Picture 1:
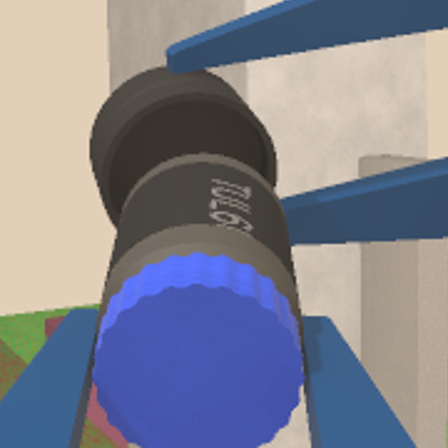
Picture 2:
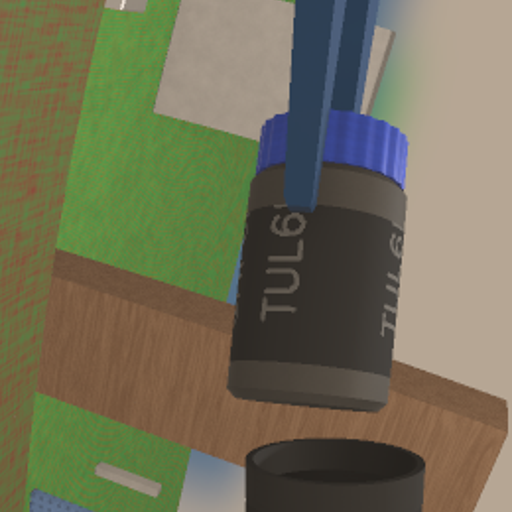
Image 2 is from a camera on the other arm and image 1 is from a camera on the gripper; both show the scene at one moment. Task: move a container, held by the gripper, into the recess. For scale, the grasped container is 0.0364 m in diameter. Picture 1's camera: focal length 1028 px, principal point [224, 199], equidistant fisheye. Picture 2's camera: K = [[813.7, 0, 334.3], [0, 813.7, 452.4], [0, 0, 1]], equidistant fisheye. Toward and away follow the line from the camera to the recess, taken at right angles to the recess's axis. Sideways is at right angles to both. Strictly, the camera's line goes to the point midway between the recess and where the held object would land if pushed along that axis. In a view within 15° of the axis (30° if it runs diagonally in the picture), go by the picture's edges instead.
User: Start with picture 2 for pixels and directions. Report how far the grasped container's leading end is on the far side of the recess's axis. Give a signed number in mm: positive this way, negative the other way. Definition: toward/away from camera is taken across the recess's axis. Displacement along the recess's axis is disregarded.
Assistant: 1
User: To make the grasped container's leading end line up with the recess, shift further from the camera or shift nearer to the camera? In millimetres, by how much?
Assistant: 1 mm nearer
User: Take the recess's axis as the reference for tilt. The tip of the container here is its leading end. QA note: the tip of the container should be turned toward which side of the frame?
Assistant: Right
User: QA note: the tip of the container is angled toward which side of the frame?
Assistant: Left
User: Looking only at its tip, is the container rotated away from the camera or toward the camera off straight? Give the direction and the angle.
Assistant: Toward the camera, 12.9°
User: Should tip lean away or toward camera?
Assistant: away
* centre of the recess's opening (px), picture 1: [190, 179]
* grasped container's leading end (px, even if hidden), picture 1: [203, 229]
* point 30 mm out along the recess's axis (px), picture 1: [221, 235]
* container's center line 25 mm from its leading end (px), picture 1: [201, 278]
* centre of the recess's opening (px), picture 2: [335, 459]
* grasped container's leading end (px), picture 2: [306, 404]
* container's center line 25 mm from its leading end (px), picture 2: [317, 295]
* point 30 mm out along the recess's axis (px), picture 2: [339, 327]
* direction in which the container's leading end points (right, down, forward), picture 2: [-0.10, 0.99, 0.03]
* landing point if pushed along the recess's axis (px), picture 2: [304, 457]
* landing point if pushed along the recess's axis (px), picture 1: [191, 207]
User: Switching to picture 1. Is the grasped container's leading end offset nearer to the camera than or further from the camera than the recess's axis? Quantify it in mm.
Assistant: 6 mm further
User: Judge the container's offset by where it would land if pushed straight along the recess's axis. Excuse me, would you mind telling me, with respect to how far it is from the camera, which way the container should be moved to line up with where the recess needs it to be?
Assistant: Nearer the camera
